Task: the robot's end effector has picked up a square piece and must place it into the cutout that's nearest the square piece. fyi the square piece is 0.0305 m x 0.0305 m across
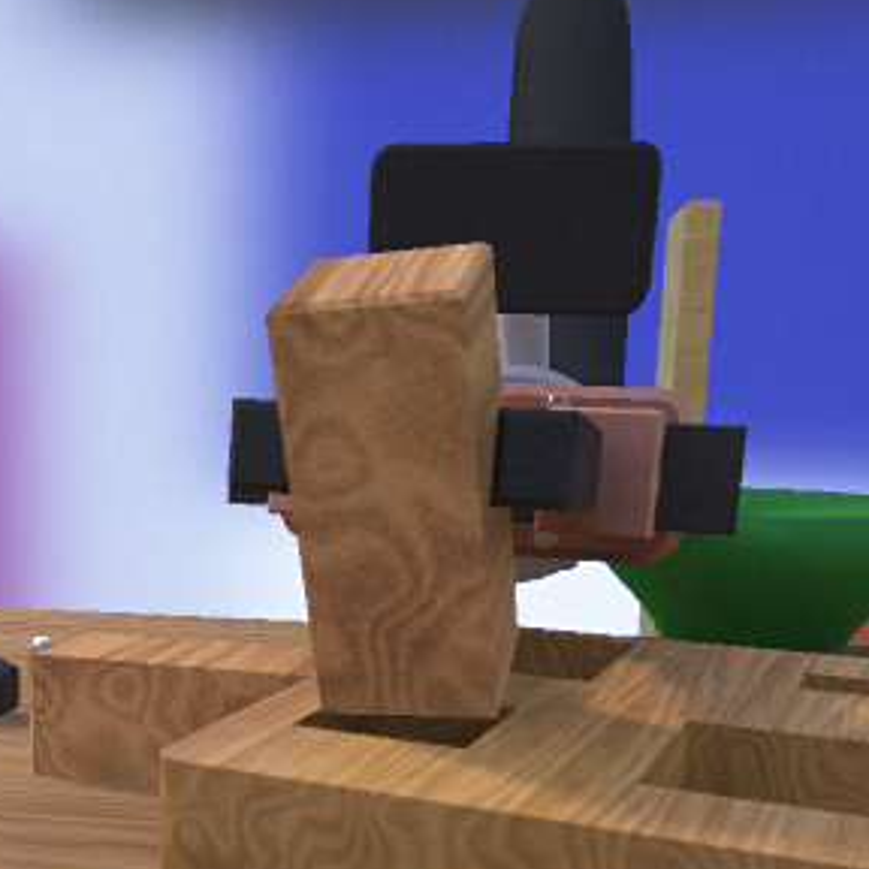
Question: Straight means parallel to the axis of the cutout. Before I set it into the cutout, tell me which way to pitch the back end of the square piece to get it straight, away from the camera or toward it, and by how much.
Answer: Away from the camera by 17°

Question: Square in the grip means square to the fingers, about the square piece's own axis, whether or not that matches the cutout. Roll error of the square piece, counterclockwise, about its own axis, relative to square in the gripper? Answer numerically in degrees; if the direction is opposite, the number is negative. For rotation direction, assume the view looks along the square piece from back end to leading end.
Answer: 1

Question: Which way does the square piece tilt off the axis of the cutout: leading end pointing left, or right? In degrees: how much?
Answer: Right, 7 degrees

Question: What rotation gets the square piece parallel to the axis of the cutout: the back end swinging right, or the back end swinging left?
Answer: Right

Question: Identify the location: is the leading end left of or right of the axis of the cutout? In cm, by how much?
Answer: Right, 0.26 cm

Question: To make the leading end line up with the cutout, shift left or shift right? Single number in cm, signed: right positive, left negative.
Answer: -0.26

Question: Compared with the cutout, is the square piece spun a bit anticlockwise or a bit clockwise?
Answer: anticlockwise

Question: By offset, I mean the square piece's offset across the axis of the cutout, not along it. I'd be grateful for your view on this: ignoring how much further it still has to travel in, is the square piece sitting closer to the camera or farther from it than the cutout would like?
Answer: farther
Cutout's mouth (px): (407, 716)
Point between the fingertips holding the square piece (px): (392, 452)
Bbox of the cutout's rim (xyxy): [290, 689, 518, 749]
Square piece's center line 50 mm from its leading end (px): (396, 417)
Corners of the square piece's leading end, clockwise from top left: (364, 642), (511, 642), (491, 719), (331, 716)
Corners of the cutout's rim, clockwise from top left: (290, 724), (357, 689), (518, 708), (465, 749)
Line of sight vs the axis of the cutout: 76 degrees
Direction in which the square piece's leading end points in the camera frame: [0.18, 0.88, 0.45]
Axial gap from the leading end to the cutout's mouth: 0.54 cm
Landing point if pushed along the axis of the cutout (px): (422, 707)
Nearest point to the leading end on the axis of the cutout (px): (408, 687)
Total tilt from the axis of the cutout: 18 degrees
